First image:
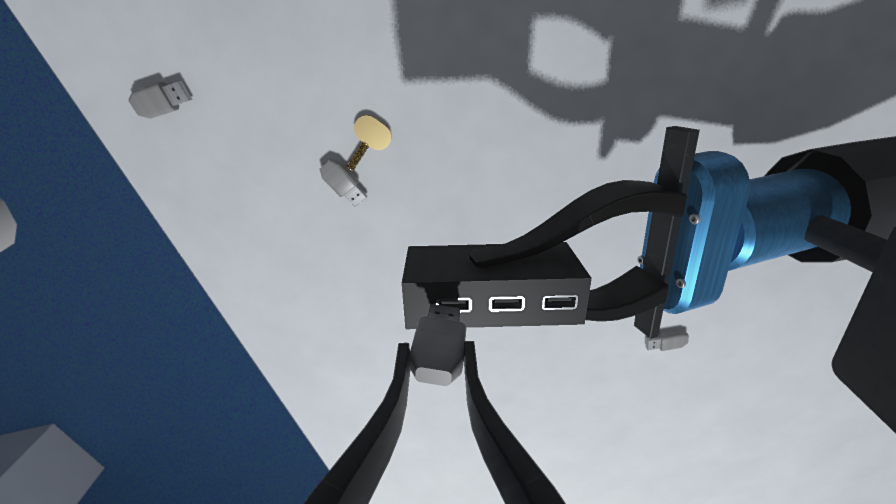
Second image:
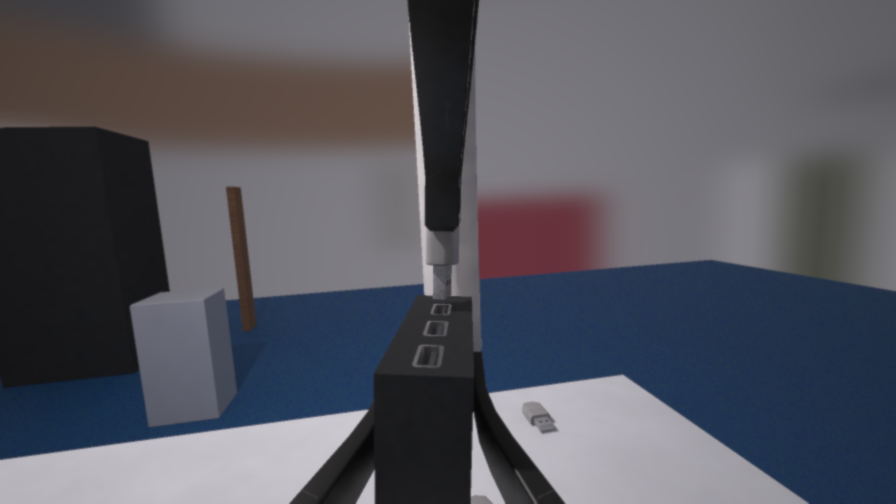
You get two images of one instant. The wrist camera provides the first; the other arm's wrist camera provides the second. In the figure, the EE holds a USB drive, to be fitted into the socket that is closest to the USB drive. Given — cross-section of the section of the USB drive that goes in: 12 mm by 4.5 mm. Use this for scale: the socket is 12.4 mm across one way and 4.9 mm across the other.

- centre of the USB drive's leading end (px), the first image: (444, 310)
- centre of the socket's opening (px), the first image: (453, 305)
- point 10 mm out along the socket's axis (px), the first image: (454, 320)
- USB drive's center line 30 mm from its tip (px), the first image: (435, 362)
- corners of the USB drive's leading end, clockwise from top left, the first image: (430, 303), (460, 307), (459, 317), (429, 312)
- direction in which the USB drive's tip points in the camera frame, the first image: [0.09, -0.44, 0.90]
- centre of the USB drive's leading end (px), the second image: (442, 297)
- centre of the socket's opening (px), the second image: (441, 309)
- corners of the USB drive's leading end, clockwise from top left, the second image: (432, 299), (439, 295), (451, 295), (445, 300)
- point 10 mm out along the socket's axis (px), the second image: (441, 281)
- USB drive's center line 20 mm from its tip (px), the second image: (443, 242)
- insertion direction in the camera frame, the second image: [-0.02, 0.99, 0.13]
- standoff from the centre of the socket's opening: 3.4 mm
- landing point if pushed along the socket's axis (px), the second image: (442, 306)
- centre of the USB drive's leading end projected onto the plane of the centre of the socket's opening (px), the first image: (444, 305)
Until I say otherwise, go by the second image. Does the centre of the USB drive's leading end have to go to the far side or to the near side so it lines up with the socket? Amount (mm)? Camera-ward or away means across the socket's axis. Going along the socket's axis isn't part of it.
near side, 3.5 mm
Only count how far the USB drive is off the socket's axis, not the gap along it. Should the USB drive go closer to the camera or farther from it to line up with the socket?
Closer
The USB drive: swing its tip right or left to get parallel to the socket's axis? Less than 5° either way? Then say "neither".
neither
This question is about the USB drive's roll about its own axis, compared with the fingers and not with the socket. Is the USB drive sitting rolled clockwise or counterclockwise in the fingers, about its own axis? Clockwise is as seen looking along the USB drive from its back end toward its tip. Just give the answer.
clockwise
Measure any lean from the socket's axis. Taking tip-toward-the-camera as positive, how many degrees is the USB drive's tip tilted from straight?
6 degrees
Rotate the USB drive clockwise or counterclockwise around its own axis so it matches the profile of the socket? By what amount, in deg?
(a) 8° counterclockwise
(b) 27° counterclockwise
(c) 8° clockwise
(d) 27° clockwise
a
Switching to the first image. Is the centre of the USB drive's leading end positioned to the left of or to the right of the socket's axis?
left
